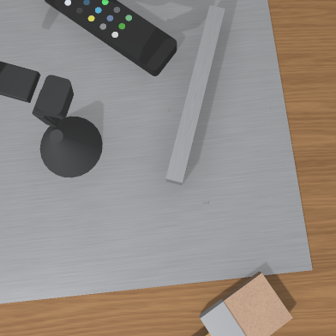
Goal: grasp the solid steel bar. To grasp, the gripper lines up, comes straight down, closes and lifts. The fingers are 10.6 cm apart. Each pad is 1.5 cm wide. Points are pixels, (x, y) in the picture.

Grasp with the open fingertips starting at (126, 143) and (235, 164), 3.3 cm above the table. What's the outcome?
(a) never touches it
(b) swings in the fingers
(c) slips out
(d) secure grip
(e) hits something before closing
a
